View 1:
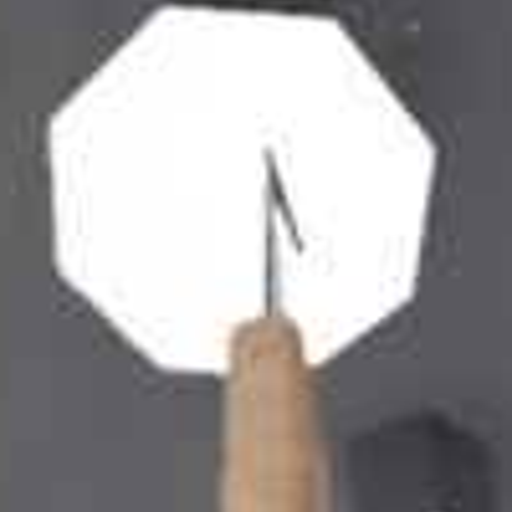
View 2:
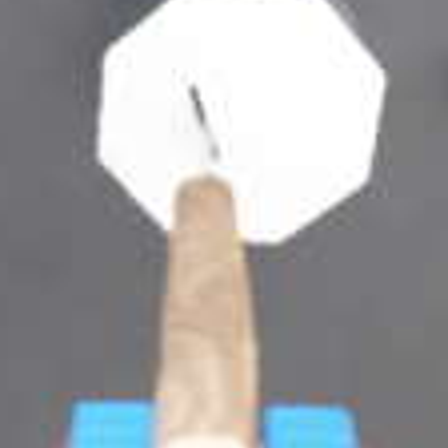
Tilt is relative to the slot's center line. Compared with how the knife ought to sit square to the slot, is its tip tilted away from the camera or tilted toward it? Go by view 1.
Toward it
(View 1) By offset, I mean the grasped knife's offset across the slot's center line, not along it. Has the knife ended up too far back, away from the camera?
No
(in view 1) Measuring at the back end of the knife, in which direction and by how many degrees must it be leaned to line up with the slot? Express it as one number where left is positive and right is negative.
+2°
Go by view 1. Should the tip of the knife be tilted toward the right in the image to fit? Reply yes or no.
yes
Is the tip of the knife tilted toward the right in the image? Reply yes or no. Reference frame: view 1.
no
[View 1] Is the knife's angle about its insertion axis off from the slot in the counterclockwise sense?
No.
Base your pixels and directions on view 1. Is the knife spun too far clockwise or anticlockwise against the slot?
clockwise
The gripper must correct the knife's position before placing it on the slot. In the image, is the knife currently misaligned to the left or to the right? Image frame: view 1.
To the left
